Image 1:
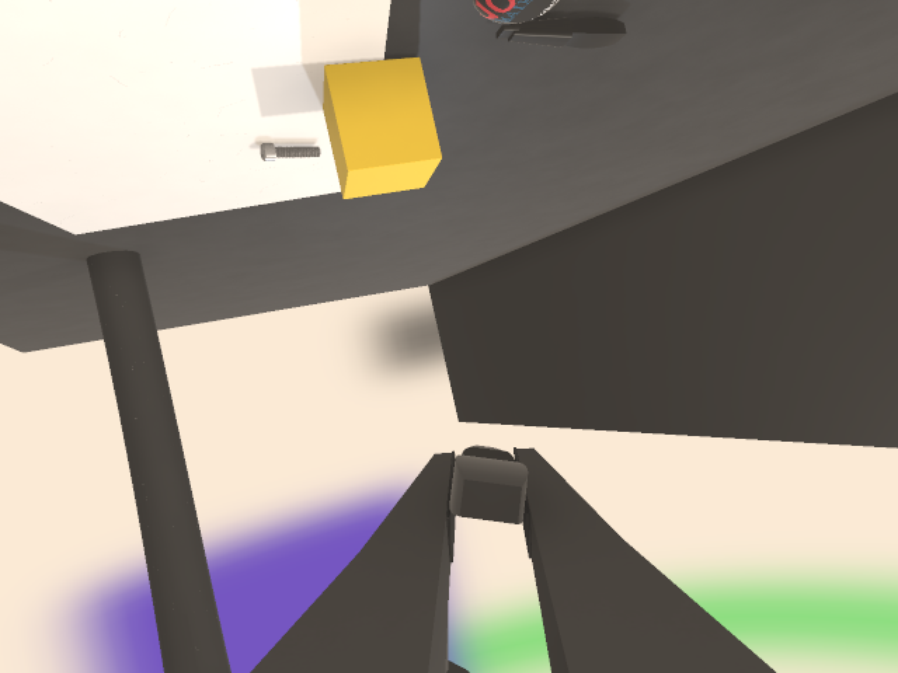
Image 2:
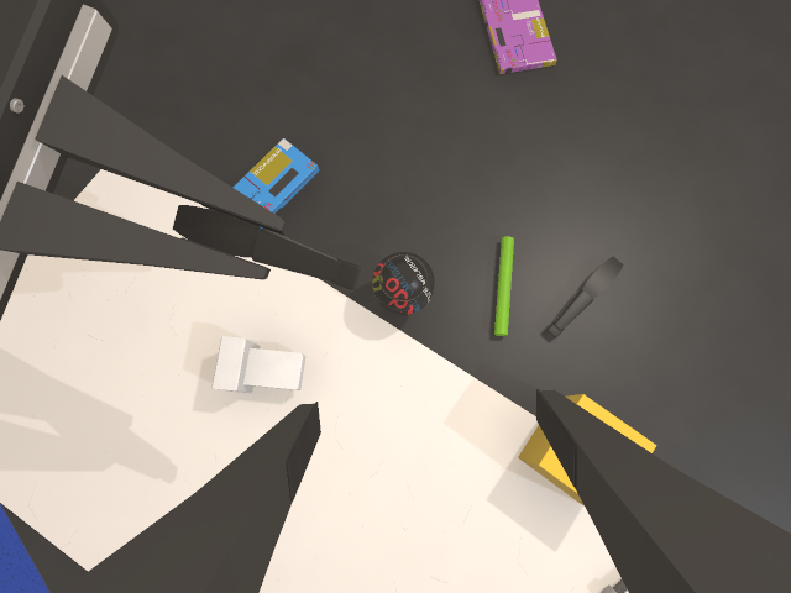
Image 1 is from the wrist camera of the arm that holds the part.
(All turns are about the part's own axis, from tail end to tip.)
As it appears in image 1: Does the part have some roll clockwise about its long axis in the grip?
Yes
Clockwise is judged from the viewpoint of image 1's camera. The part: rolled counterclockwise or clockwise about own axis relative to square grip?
Clockwise
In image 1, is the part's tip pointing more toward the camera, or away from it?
Away
